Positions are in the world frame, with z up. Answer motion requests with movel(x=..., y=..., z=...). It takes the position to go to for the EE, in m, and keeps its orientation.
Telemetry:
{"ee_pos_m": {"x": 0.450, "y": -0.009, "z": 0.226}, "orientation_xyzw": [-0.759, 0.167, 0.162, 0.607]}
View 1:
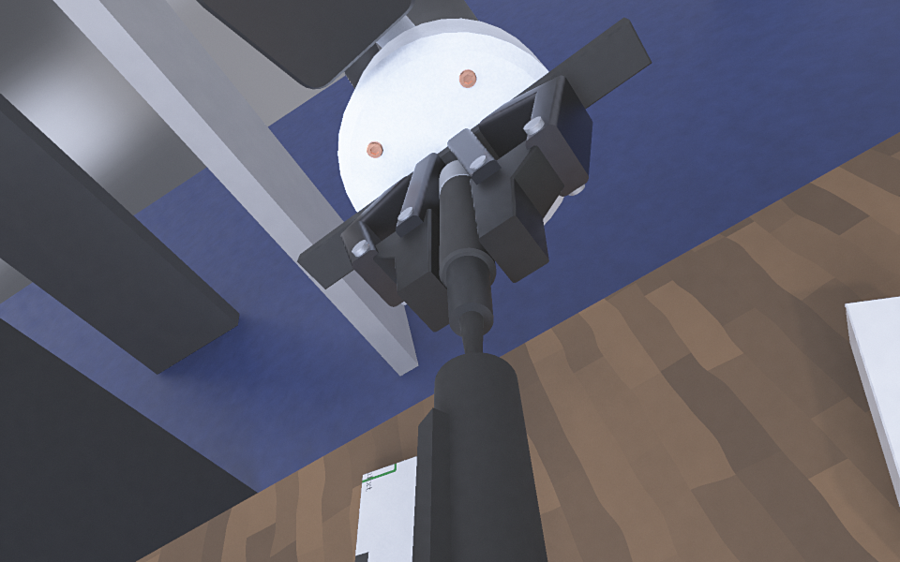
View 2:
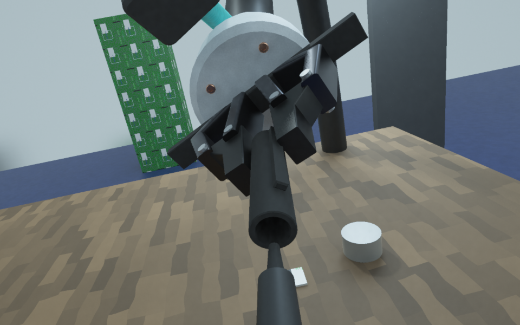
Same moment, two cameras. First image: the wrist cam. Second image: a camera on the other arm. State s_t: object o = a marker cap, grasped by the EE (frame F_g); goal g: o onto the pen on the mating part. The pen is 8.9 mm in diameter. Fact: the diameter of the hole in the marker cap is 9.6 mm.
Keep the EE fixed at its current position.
movel(x=0.450, y=-0.009, z=0.226)
